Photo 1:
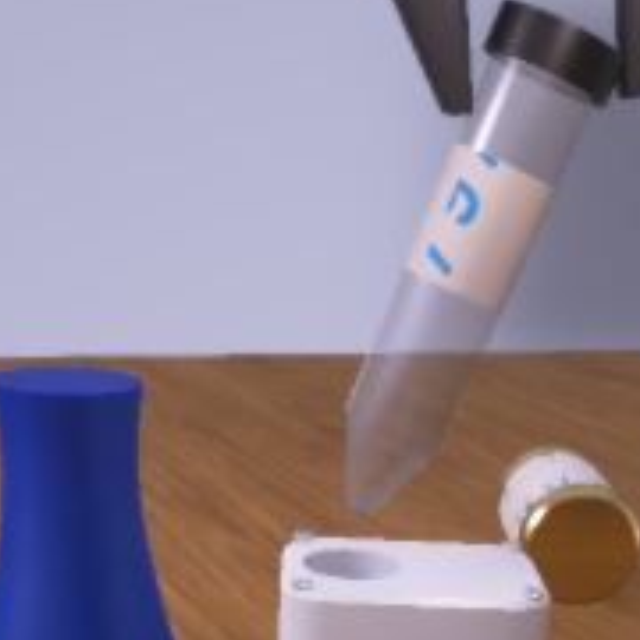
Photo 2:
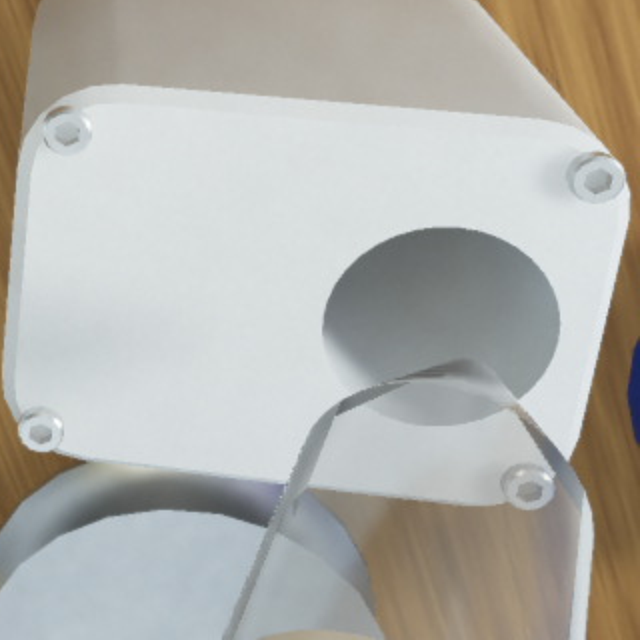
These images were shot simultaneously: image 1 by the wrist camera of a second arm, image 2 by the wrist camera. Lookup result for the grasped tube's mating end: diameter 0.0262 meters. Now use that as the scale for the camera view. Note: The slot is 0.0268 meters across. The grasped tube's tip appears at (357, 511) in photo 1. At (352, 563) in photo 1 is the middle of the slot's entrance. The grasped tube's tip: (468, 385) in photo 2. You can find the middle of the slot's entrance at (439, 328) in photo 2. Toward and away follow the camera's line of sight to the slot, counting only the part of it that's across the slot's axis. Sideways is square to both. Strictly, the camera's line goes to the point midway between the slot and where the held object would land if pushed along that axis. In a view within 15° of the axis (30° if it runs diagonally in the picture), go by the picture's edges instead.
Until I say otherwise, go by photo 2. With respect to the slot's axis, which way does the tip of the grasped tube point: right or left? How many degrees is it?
18° right
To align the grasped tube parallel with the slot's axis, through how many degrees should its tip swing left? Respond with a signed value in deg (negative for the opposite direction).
18
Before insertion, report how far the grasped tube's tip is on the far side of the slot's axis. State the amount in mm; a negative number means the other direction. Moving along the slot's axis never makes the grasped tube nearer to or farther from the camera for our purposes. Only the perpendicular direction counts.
-1.6
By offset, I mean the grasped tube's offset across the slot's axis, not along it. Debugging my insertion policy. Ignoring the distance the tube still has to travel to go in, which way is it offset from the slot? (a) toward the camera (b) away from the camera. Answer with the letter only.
a
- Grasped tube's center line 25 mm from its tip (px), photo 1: (395, 422)
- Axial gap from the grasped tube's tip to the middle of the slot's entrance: 14.8 mm
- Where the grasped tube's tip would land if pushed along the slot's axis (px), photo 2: (436, 317)
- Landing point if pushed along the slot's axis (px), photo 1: (354, 565)
